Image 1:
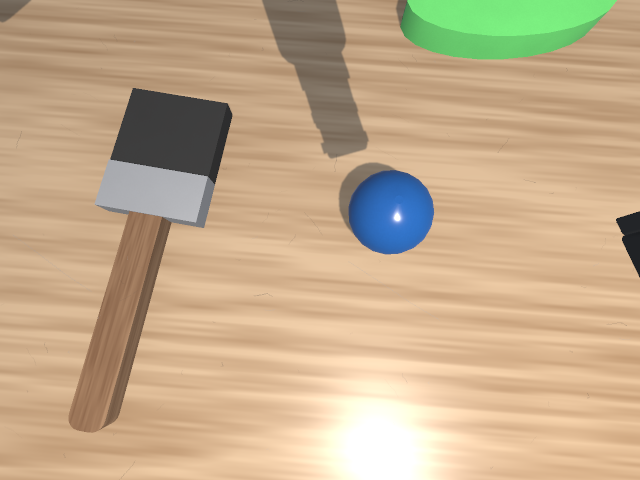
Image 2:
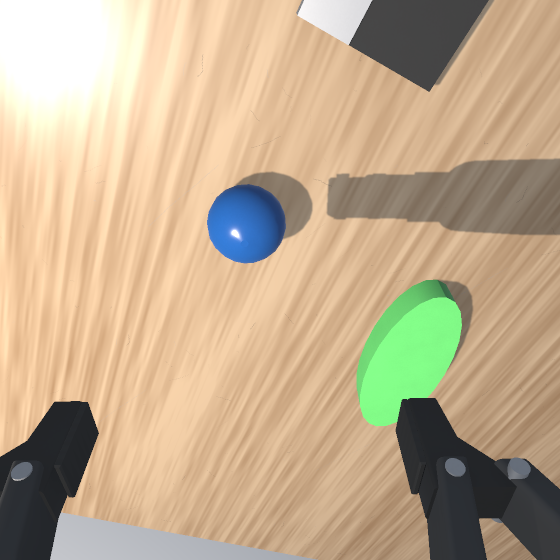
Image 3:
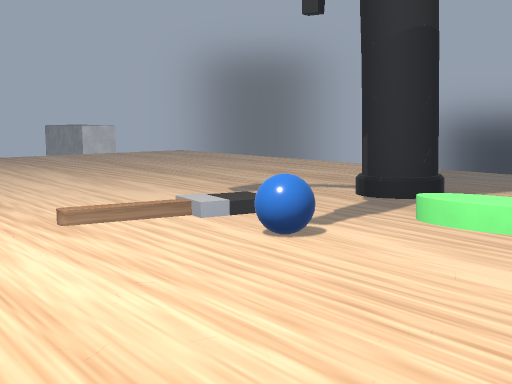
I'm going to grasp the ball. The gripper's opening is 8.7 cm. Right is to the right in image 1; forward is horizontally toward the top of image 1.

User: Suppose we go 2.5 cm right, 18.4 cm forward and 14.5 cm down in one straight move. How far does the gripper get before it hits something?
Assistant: About 22.4 cm
